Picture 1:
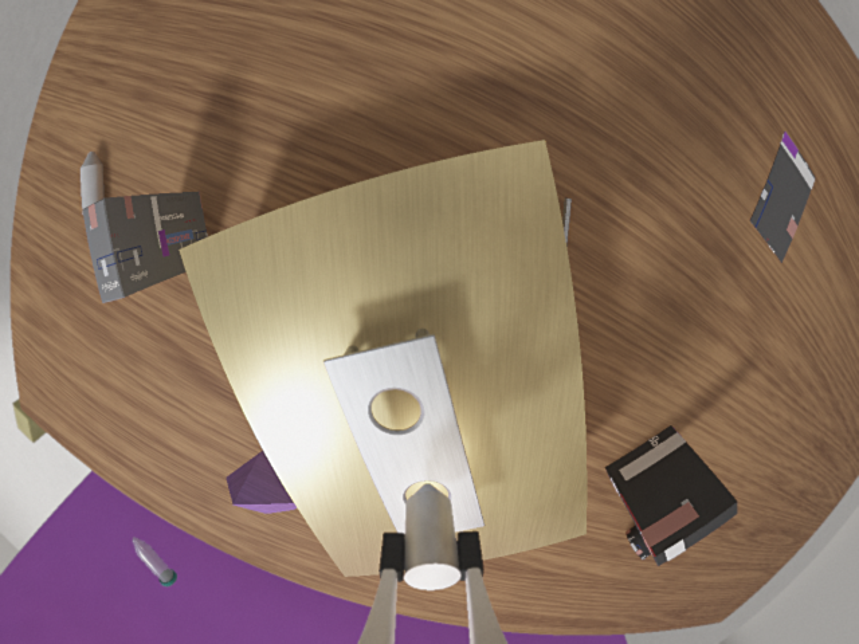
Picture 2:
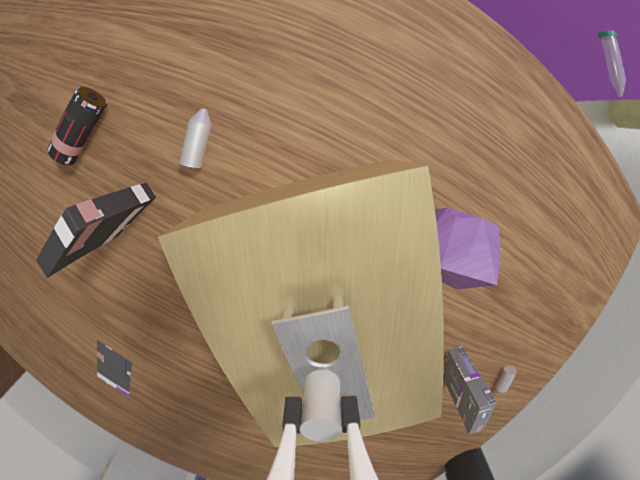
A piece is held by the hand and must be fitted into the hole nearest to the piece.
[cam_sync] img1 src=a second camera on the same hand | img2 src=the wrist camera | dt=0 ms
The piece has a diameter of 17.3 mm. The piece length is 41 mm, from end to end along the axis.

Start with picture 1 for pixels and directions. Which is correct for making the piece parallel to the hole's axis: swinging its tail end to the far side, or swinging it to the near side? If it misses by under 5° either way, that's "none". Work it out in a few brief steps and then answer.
If it were straight, the piece would be seen about 44° from end-on
It's seen about 47° from end-on
Its tail end leans 47 - 44 = 3° to the far side, so its tip points to the near side
So: none
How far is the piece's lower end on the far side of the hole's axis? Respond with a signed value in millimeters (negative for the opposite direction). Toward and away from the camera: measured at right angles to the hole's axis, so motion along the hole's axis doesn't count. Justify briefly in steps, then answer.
Picture 1: tip at [427, 486], hole at [427, 497]
Picture 2: tip at [322, 369], hole at [323, 353]
Let g be the gap along the axis, d the offset away from picture 1's camera, and s the offset to the right in picture 1
s ≈ 0.2 mm
In picture 1 it looks -4.7 mm out along the axis: 0.71 g + 0.7 d = -4.7
In picture 2 it looks 8.4 mm out along the axis: 0.67 g - 0.74 d - 0.02 s = 8.4
Solving: g = 2.4 mm, d = -9.2 mm
So: -9.2
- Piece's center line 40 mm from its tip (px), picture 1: [432, 574]
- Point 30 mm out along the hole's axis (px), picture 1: [427, 555]
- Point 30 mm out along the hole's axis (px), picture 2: [324, 397]
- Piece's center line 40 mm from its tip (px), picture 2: [320, 428]
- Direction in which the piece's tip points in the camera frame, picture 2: [0.03, -0.26, 0.97]
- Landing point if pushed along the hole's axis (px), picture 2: [322, 366]
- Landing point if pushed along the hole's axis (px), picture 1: [427, 482]
